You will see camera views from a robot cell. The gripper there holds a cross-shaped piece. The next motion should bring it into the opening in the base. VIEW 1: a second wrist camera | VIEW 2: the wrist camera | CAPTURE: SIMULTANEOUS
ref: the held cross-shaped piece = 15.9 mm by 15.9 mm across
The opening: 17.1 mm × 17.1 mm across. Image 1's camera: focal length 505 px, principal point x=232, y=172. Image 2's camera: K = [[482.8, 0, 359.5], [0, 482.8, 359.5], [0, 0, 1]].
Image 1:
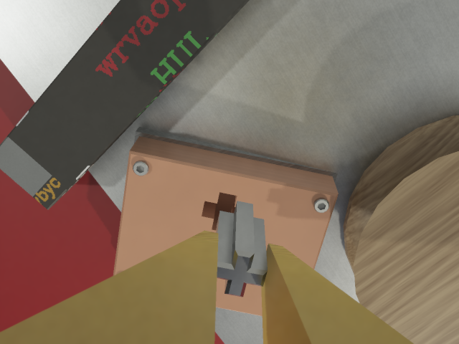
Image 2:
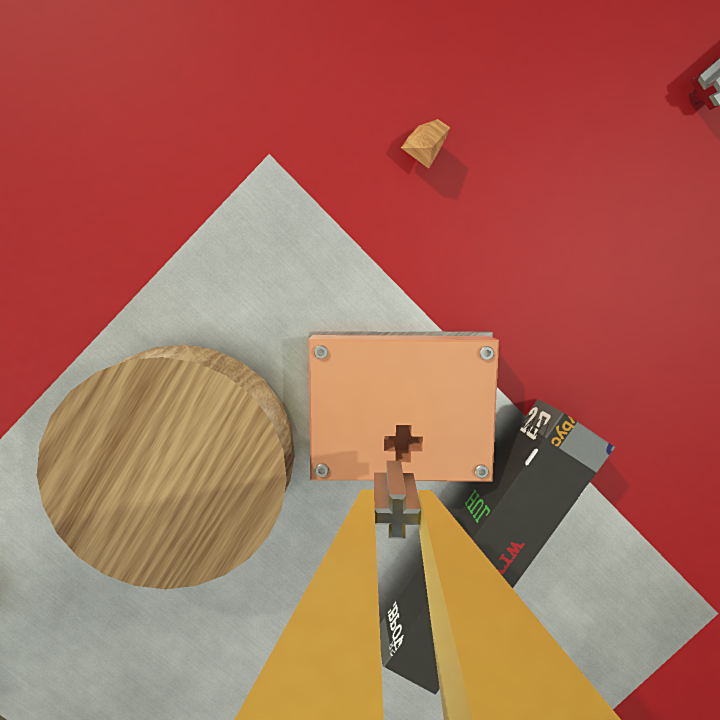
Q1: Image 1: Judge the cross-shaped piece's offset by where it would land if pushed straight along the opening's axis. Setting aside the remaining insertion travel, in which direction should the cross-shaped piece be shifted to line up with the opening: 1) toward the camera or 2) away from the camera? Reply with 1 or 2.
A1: 2
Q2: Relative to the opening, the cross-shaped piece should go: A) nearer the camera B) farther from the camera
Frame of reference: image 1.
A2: B
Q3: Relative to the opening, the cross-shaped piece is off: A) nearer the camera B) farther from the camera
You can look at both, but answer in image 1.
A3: A
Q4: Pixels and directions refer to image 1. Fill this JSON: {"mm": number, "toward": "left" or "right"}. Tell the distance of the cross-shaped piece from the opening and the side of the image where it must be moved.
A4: {"mm": 6.4, "toward": "left"}
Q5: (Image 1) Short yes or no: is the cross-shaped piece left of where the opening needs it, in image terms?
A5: No
